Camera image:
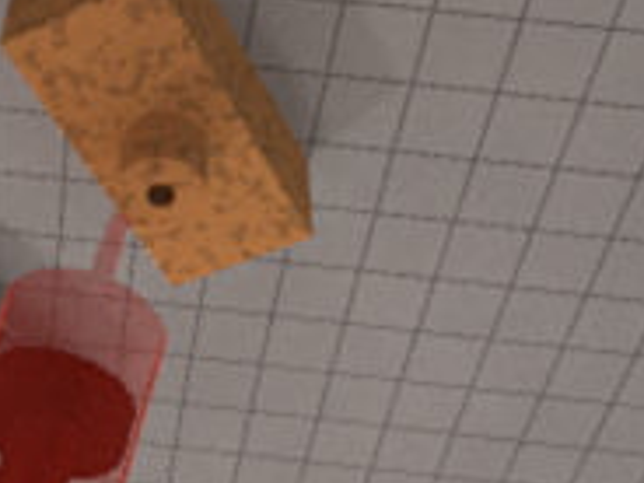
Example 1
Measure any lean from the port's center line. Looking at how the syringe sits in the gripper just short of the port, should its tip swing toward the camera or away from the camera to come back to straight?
Its tip should swing 8° away from the camera.

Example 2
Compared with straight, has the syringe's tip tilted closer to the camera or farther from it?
Closer to the camera.

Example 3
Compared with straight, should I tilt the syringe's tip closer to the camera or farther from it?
Farther from the camera.

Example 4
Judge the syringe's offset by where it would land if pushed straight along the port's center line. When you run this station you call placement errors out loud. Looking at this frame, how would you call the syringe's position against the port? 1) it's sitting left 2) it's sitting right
1

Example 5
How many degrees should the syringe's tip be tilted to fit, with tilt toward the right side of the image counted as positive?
-10°
